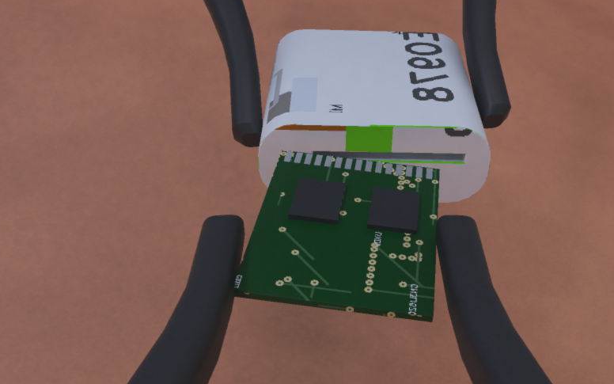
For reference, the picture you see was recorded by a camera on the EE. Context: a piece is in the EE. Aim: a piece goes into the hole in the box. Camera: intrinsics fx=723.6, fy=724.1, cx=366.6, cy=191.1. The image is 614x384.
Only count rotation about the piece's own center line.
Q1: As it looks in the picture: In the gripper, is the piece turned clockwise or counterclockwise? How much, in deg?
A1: clockwise, 3°
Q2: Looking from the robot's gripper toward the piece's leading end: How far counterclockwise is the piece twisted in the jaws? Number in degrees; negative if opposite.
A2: -3
